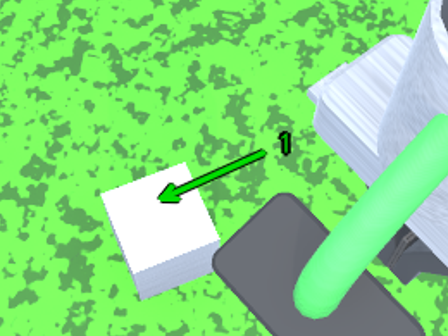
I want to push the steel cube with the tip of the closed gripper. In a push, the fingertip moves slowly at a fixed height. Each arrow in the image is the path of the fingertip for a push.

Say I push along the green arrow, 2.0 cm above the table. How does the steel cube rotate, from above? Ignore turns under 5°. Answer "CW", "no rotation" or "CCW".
CCW
